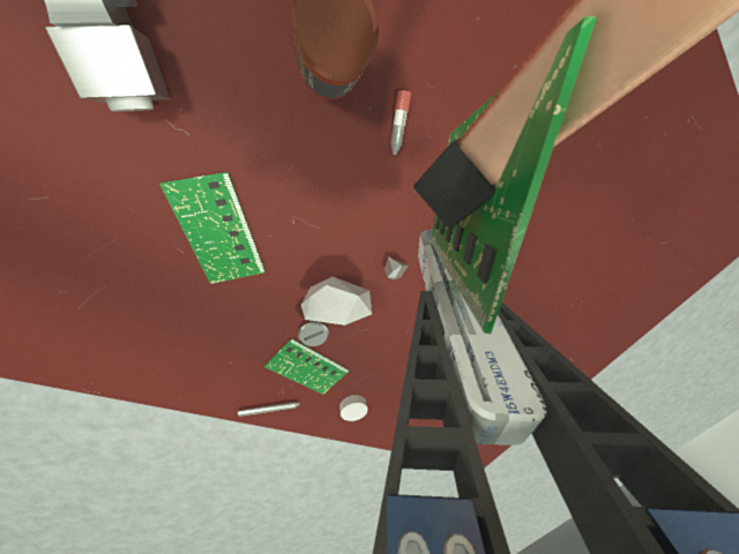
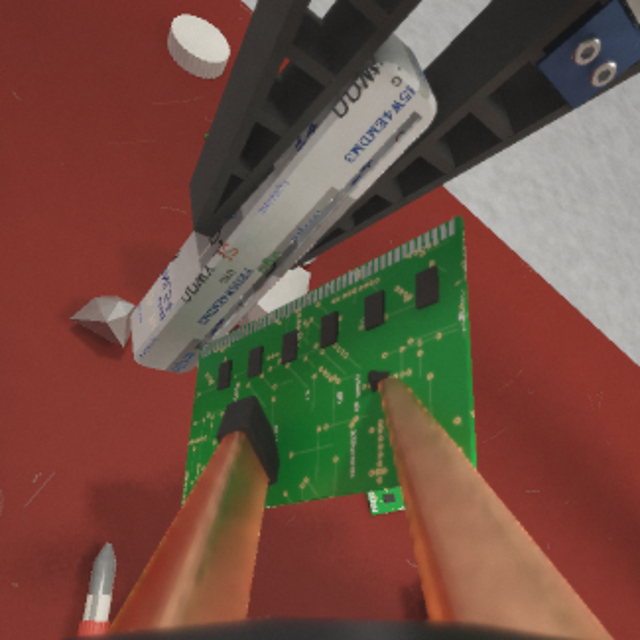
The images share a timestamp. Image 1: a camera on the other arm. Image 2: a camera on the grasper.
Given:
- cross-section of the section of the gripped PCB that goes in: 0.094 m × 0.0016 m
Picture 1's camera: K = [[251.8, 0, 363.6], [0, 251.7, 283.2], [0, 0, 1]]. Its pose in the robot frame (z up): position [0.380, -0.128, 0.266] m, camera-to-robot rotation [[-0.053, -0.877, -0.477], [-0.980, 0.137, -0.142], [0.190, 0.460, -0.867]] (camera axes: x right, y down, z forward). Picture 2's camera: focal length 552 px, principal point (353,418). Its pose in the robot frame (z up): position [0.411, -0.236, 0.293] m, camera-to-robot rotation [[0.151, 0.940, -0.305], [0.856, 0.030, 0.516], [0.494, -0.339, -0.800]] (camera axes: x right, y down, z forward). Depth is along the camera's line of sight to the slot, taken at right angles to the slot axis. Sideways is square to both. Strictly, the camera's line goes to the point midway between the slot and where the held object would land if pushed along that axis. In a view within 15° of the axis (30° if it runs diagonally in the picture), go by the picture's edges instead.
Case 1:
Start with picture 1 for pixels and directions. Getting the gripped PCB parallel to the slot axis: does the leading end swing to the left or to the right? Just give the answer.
Right

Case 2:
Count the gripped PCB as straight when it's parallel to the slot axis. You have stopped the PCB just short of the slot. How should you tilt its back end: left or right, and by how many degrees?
Left, 2°

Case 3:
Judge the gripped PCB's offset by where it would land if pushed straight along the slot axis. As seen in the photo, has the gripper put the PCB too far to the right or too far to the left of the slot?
It has put it too far to the left.

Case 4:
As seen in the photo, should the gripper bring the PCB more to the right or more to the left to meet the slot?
It should bring it more to the right.

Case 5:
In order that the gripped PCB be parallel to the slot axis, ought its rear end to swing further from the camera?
No

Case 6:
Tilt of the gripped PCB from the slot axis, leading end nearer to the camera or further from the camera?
Nearer

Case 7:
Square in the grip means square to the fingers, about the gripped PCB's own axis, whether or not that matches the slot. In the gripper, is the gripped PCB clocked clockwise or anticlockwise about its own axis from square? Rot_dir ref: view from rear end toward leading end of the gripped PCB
Anticlockwise

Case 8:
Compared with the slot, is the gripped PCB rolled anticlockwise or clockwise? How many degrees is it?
4° clockwise
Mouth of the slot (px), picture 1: (449,292)
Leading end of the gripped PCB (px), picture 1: (447,267)
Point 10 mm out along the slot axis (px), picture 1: (453,272)
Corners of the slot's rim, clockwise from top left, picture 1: (430,242), (434,242), (489,394), (481,393)
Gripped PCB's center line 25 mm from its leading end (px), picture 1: (461,201)
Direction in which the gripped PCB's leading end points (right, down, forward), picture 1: [-0.09, 0.92, 0.38]
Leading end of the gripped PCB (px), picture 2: (304,296)
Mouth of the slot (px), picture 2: (286,255)
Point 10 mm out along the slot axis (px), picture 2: (293,285)
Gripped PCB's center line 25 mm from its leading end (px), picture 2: (299,386)
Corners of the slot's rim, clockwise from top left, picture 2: (407,119), (414,125), (203,347), (197,346)
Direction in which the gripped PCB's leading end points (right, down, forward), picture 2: [0.02, -0.95, 0.32]
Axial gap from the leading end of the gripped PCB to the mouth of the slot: 1.2 cm
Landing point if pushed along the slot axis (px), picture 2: (295,259)
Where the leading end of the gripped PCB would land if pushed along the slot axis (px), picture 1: (442,292)

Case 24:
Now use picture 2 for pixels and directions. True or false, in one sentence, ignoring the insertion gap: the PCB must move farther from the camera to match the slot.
False, it must not move farther from the camera.

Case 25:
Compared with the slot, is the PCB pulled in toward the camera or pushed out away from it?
Pushed out

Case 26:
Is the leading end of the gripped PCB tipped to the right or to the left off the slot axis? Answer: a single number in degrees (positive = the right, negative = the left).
+15

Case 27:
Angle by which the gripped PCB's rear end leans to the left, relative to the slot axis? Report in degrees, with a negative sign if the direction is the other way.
+15
